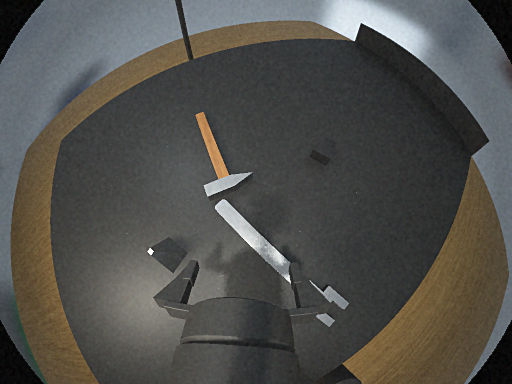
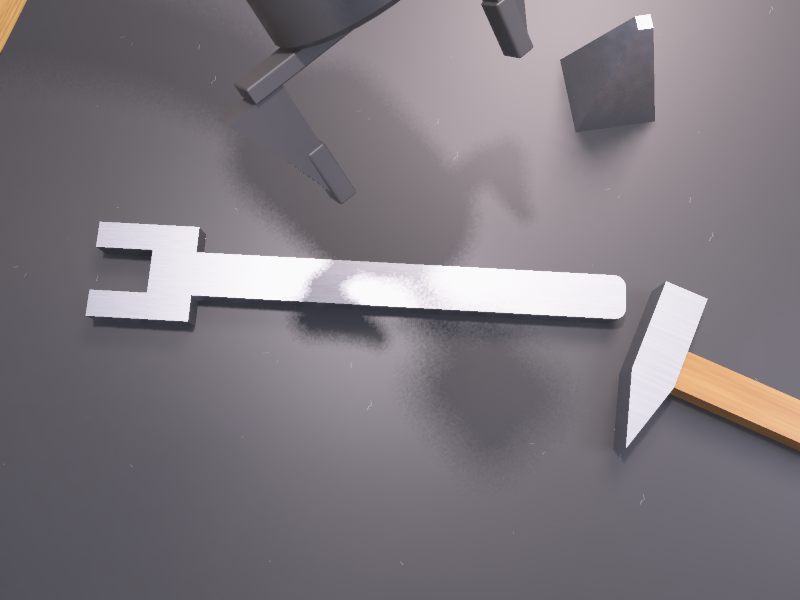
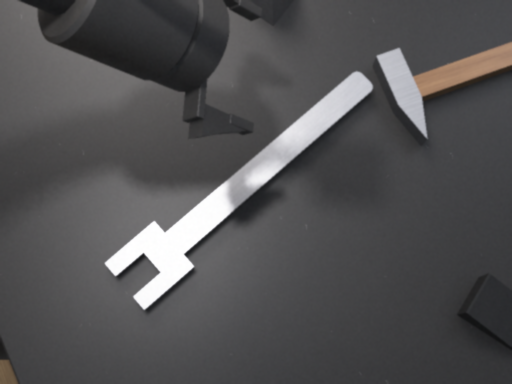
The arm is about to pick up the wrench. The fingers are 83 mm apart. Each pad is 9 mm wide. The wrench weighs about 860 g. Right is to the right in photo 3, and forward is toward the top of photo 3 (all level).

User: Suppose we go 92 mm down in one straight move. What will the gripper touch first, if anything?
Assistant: Nothing
